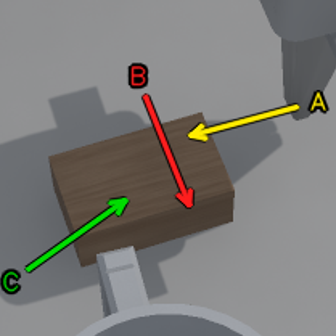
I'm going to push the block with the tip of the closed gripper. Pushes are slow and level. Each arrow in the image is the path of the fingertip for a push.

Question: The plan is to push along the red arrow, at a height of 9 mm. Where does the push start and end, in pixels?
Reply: From (145, 96) to (189, 204)

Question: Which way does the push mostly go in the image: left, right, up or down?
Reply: down

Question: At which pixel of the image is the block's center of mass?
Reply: (141, 189)

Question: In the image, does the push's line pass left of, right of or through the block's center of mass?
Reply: Right of it

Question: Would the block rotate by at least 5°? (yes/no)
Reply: yes
